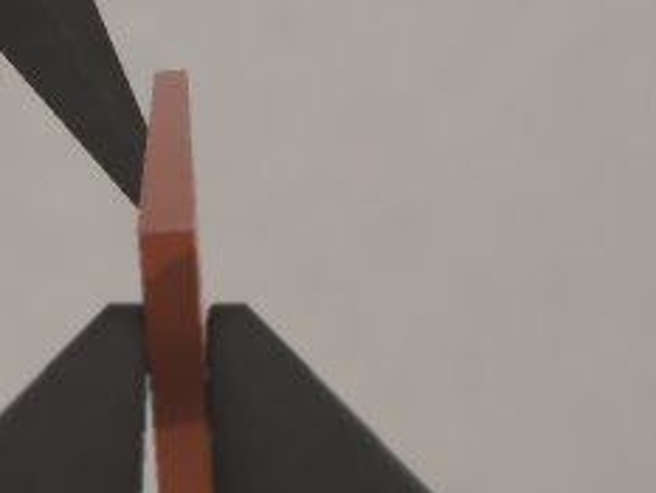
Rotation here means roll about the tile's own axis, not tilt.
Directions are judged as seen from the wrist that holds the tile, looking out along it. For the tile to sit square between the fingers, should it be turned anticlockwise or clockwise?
clockwise
